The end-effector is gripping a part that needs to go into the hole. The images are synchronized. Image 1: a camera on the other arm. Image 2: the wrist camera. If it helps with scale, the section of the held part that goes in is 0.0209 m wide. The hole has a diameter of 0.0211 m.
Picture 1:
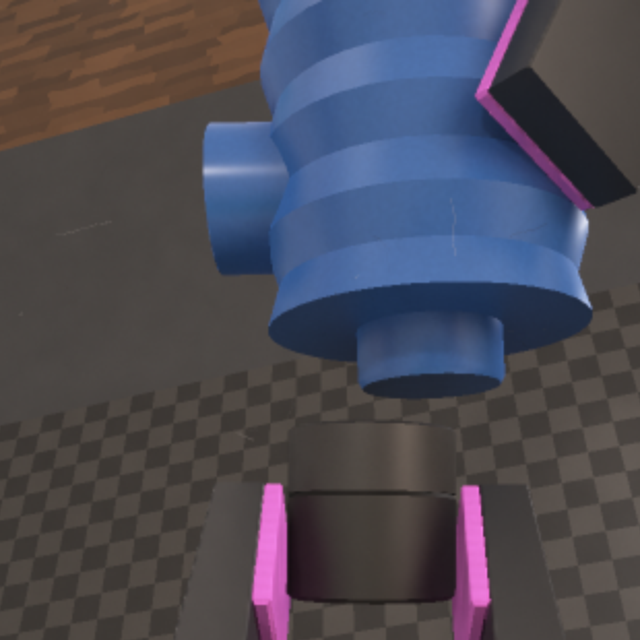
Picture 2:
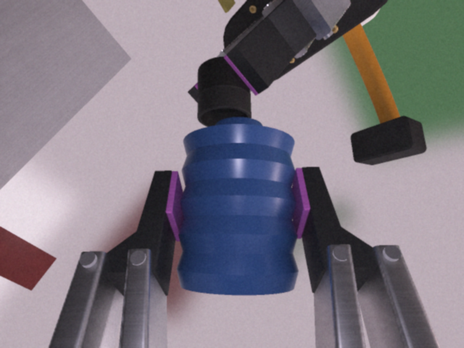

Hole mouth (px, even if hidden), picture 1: (372, 430)
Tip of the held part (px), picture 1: (431, 387)
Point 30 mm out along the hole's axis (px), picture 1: (374, 225)
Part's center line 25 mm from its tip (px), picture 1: (424, 215)
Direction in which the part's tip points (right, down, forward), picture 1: [0.04, 1.00, -0.06]
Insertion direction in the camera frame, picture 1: [-0.01, 1.00, -0.05]
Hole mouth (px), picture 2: (224, 119)
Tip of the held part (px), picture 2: (238, 126)
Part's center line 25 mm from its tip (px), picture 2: (238, 184)
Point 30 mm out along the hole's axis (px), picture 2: (225, 184)
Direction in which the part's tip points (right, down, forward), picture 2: [0.02, -0.98, 0.22]
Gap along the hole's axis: 6.1 mm
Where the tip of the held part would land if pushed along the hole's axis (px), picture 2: (238, 113)
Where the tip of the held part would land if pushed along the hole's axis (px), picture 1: (431, 429)
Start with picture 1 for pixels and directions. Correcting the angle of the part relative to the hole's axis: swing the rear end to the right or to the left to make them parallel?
Right
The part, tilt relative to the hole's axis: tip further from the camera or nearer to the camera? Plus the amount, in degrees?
0.6° nearer
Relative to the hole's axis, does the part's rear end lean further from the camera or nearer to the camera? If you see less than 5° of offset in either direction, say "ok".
ok
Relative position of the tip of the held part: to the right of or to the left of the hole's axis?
Right
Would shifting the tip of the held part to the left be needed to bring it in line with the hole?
Yes
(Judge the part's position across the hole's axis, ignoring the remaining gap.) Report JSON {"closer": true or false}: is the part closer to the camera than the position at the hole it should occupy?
{"closer": true}
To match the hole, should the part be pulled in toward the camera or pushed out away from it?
Pushed out
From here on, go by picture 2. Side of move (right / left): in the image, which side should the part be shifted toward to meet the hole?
Left
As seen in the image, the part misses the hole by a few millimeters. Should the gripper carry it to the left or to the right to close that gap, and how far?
To the left, 6.2 mm
